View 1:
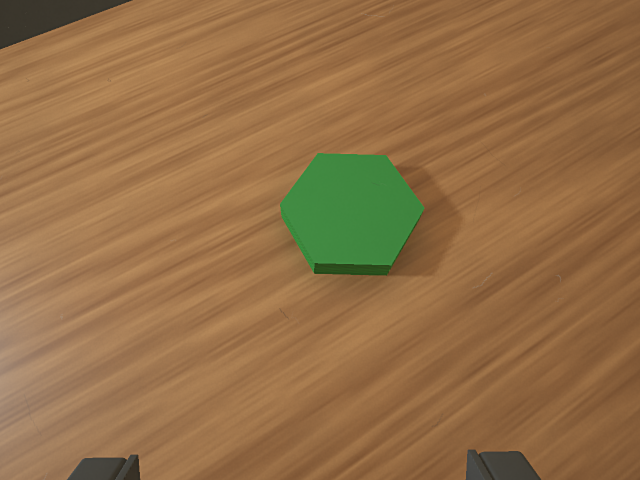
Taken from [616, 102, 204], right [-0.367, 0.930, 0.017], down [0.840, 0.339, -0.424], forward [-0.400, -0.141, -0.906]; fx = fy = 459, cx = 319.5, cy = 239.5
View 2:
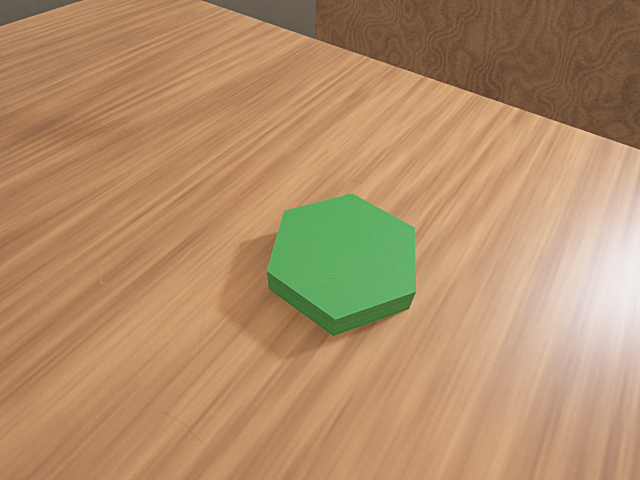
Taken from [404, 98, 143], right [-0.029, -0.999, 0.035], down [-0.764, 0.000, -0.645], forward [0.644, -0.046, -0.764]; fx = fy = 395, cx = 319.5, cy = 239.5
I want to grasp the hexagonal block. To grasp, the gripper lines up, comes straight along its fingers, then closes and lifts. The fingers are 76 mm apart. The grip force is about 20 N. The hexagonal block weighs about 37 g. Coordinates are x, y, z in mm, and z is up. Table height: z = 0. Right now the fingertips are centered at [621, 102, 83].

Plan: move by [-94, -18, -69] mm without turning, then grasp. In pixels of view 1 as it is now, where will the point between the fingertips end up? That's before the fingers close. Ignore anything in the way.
[348, 240]

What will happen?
It slips out of the fingers as they lift.
